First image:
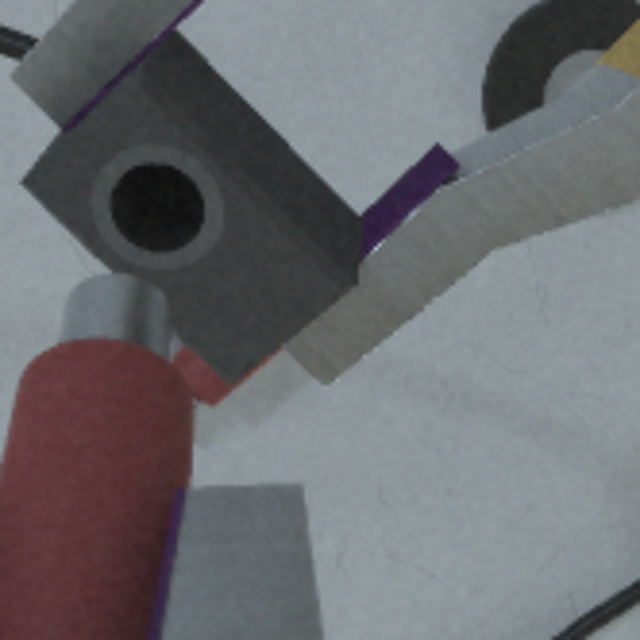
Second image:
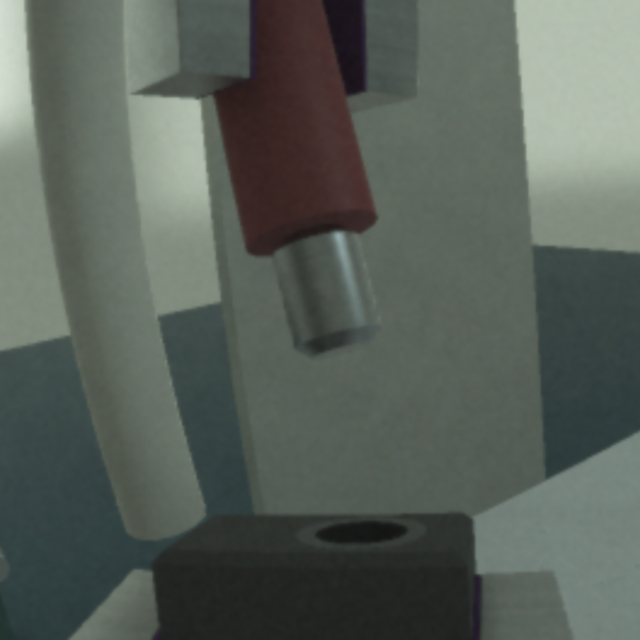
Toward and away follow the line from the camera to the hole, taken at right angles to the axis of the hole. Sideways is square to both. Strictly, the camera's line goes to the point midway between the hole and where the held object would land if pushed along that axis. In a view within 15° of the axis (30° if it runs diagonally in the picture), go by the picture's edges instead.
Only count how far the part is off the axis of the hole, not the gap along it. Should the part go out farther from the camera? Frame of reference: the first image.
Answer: No
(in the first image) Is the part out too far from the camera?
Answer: Yes
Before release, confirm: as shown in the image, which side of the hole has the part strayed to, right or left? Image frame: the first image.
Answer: Right
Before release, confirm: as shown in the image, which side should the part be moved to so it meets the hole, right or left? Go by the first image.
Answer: Left
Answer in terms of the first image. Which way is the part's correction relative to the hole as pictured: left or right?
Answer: Left
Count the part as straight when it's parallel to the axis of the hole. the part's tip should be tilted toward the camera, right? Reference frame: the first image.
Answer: no
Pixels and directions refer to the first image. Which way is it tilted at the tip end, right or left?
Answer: left
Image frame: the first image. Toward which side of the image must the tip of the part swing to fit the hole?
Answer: Right
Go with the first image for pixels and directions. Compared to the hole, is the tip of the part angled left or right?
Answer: Left.
